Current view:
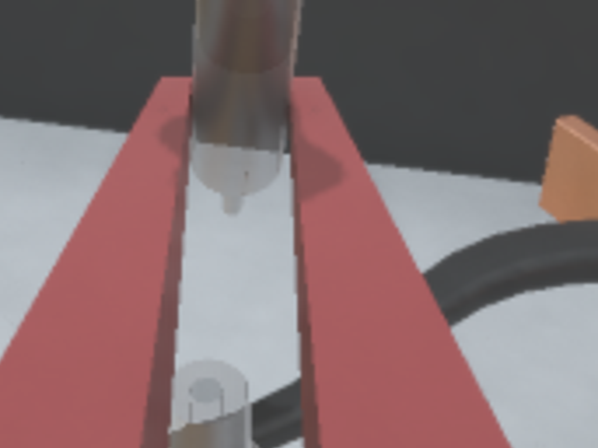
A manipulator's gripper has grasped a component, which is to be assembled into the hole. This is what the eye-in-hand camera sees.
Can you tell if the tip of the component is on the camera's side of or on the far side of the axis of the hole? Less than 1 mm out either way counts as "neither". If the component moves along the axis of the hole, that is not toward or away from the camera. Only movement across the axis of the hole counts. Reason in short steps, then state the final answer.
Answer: Tip at [231, 206], hole at [206, 390]
Gap along the axis ≈ 8.4 mm
Pushed straight in, it lands at [232, 257]
Its miss has a component of 132.2 px away from the camera
Scale that way ≈ 5.43 px/mm
Offset = 132.2 / 5.43 = 24.3 mm
So: far side
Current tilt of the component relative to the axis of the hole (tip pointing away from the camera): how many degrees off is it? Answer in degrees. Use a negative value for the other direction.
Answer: 19
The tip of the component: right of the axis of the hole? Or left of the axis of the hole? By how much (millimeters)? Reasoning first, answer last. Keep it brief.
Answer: Tip at [231, 206], hole at [206, 390]
Gap along the axis ≈ 8.4 mm
Pushed straight in, it lands at [232, 257]
Its miss has a component of 27.9 px right
Scale that way ≈ 7.7 px/mm
Offset = 27.9 / 7.7 = 3.6 mm
So: right, 3.6 mm
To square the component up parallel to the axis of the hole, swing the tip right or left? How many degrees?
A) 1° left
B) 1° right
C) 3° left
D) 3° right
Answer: D
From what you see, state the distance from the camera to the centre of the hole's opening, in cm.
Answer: 15.5 cm
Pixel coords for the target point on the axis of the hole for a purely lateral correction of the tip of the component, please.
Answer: [205, 334]
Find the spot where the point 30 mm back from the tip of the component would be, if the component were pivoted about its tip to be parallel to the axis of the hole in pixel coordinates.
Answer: [229, 10]
